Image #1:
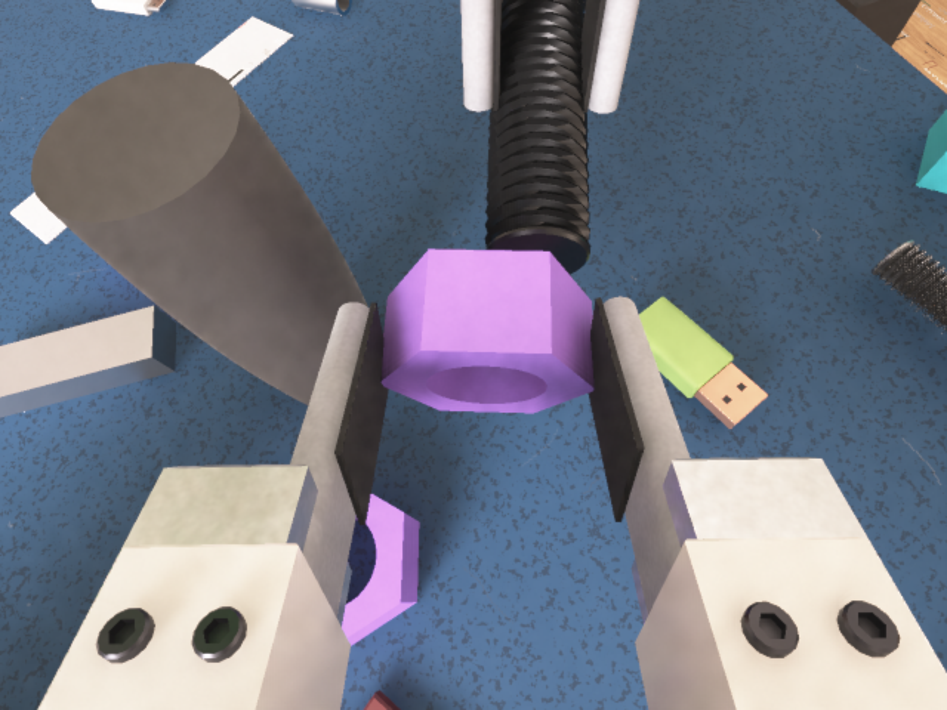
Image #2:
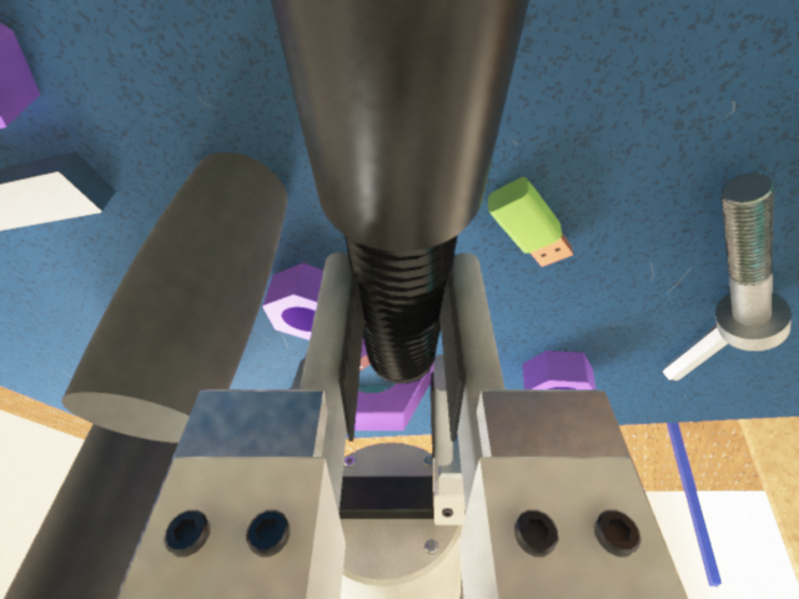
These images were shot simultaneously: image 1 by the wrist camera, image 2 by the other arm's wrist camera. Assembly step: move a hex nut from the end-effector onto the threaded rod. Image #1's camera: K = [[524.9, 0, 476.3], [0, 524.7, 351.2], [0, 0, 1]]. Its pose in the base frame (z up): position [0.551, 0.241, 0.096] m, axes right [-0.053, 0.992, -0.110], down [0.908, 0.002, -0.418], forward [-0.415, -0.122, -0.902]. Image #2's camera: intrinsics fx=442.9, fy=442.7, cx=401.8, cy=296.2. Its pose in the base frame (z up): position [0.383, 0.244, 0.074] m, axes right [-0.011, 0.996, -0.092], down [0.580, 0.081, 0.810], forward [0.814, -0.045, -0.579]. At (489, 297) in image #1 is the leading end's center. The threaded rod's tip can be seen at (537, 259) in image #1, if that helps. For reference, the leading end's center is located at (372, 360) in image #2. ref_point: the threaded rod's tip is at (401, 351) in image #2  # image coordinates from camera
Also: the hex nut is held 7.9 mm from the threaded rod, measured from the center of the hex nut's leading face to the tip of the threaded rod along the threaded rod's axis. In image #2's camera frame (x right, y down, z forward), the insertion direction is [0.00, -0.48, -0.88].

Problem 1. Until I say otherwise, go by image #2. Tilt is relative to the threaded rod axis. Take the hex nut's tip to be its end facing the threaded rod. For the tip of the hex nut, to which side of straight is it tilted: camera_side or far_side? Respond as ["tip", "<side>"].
["tip", "far_side"]

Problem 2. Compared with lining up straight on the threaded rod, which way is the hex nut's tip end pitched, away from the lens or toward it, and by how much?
Away from the lens, 4°

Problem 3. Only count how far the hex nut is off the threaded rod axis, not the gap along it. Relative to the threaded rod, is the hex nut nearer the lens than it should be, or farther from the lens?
Farther
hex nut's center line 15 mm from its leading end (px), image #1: (486, 375)
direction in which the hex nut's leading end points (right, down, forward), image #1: [0.04, -0.93, 0.37]
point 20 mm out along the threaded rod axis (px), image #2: (401, 374)
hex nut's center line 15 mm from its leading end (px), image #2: (375, 379)
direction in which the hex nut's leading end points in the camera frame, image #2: [-0.01, -0.54, -0.84]
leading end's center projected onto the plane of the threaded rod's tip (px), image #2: (371, 350)
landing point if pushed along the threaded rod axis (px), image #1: (490, 258)

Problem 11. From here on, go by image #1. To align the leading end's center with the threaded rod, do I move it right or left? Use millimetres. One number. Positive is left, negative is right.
-9

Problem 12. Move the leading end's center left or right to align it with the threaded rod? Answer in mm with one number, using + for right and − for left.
9
